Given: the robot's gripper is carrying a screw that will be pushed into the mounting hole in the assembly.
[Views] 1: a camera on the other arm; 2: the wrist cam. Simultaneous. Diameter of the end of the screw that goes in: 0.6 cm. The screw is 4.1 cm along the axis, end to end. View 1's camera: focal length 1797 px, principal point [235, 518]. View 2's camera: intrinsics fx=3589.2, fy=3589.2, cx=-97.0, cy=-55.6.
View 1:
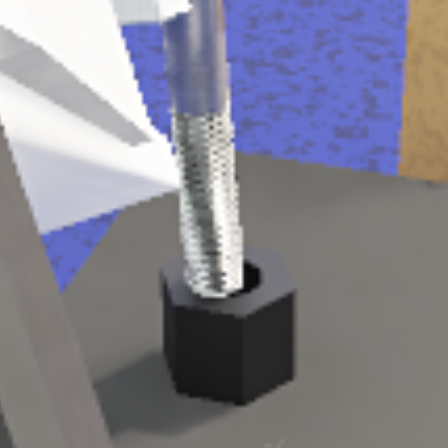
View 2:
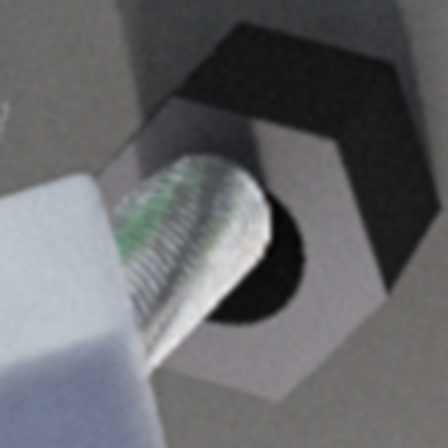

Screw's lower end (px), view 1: [215, 281]
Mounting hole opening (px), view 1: [227, 277]
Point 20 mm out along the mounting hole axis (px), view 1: [225, 105]
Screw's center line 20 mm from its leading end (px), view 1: [200, 114]
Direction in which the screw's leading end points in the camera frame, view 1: [0.06, 0.73, 0.69]
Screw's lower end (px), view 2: [207, 215]
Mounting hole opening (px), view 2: [226, 250]
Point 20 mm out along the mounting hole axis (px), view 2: [94, 425]
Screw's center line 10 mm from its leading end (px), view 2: [139, 280]
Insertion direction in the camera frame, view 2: [0.35, -0.27, 0.90]
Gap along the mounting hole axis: 0.0003 m
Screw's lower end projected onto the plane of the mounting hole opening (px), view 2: [209, 213]
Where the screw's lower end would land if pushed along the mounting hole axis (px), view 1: [215, 284]

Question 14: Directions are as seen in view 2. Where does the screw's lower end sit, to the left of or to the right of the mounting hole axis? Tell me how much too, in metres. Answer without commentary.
0.0008 m left

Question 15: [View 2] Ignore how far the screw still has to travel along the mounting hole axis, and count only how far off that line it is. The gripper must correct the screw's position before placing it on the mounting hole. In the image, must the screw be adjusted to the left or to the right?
To the right

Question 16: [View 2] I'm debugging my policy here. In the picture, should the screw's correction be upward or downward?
Downward

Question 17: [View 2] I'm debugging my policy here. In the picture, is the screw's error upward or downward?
Upward

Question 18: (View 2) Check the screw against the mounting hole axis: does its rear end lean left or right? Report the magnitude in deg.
1° left

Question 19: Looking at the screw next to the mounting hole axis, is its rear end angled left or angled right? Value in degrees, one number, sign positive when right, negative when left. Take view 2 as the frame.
-1

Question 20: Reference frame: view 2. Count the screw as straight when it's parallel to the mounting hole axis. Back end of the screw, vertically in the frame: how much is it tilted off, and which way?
4°, up

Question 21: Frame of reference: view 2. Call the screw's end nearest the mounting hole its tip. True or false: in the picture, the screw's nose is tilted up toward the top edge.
False

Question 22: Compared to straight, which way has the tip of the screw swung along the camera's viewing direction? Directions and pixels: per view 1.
Away from the camera

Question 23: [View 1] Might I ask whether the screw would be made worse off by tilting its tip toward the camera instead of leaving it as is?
No

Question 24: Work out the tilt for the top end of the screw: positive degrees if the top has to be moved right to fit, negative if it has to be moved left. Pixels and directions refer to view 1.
+3°

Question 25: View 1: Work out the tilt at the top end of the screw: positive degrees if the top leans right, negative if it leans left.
-3°
